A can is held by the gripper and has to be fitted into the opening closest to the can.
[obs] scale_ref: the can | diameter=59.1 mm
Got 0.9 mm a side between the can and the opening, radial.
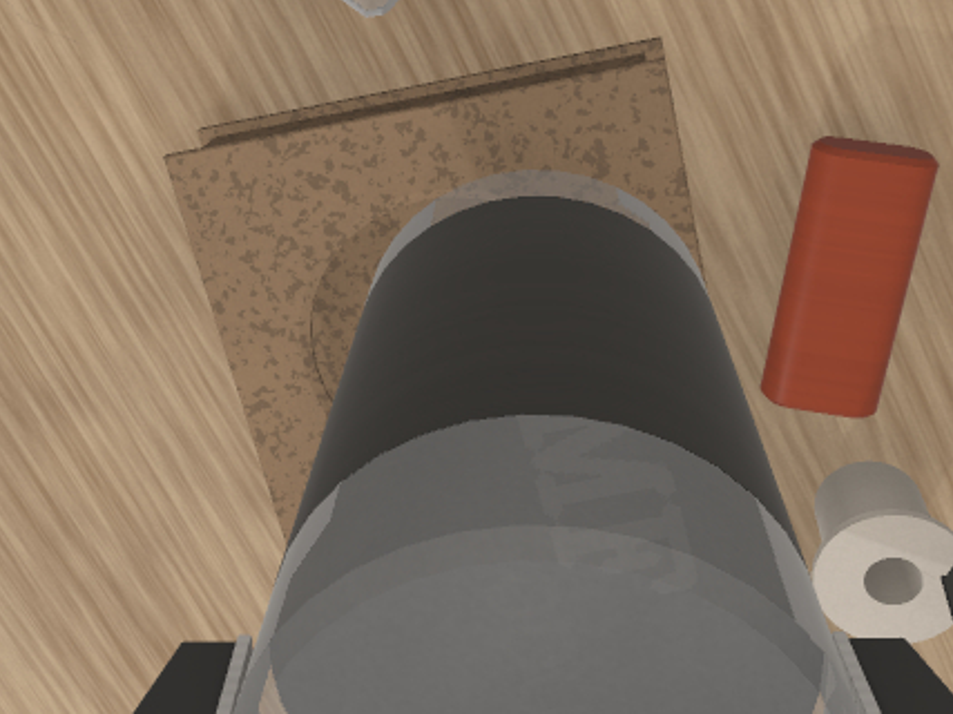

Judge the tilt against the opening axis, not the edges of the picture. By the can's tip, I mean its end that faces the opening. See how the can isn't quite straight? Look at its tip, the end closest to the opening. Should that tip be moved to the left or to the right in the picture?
Right
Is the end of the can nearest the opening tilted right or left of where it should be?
left
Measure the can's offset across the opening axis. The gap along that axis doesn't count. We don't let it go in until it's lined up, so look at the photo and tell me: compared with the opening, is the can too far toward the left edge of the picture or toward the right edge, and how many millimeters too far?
Toward the right edge, 12 mm
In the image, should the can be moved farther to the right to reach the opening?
No
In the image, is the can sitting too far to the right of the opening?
Yes
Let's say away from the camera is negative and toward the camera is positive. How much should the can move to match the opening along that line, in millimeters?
-16 mm
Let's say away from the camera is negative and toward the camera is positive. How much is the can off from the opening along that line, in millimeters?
+16 mm
